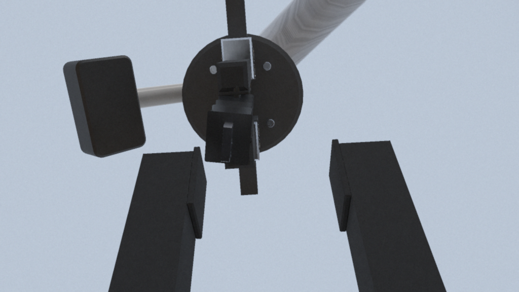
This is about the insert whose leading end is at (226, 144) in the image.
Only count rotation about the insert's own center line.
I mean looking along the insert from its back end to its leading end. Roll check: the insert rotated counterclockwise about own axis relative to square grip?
Yes
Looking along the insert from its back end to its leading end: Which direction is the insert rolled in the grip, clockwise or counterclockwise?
Counterclockwise
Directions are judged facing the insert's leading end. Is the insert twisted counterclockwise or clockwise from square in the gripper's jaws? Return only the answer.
Clockwise
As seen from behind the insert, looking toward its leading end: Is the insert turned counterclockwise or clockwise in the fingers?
Counterclockwise
